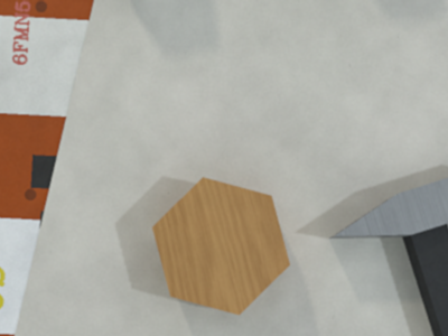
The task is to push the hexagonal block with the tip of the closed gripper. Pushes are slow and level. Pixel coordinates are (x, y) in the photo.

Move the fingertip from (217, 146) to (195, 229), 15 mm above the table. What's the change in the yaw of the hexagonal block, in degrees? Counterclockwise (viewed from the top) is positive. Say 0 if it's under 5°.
27
